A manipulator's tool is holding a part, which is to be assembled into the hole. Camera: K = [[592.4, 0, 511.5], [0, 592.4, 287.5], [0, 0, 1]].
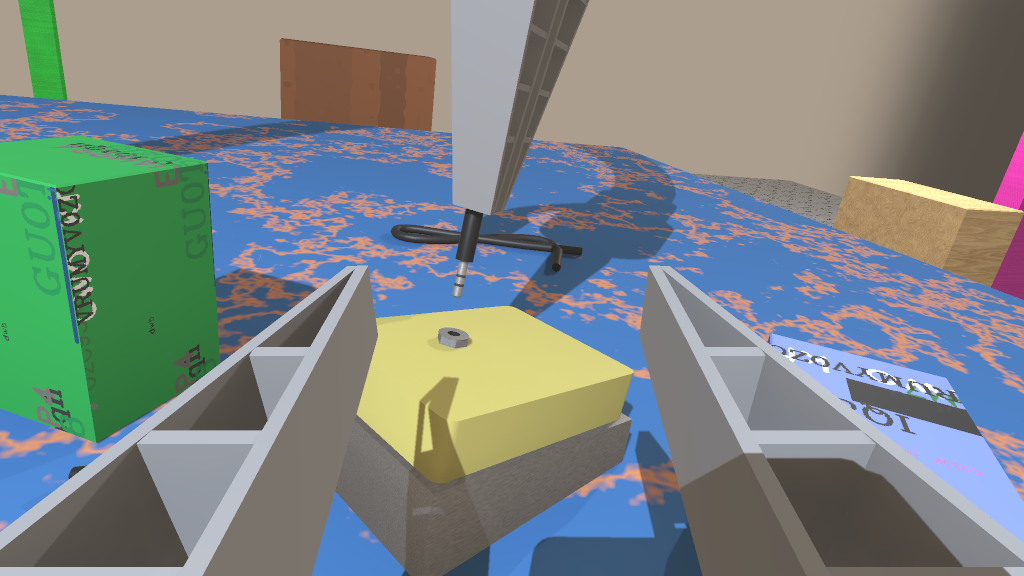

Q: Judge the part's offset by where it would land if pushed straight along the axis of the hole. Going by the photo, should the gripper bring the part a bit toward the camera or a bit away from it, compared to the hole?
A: A bit toward the camera, 35.5 mm.
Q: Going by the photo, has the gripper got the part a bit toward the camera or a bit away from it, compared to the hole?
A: A bit away from the camera, 35.5 mm.
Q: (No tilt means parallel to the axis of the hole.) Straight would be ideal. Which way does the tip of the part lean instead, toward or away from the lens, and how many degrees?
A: Toward the lens, 7°
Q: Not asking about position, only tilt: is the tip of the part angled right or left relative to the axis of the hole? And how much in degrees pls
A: 0°
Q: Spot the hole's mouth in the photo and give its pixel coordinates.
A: [453, 333]
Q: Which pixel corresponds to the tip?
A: [456, 296]
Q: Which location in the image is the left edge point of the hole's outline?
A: [447, 332]
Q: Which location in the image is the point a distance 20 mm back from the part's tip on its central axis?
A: [467, 244]
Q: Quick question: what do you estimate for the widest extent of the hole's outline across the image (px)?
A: 13
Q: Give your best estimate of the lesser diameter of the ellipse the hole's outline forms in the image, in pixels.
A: 5
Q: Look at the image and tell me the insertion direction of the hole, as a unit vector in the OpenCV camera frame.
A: [-0.22, 0.94, 0.27]
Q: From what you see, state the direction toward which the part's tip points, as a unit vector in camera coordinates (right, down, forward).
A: [-0.22, 0.97, 0.14]
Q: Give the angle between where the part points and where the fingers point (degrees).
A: 9
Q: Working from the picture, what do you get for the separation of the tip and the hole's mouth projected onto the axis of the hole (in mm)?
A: 0.9
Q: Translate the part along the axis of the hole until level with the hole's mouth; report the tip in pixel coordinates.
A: [455, 299]
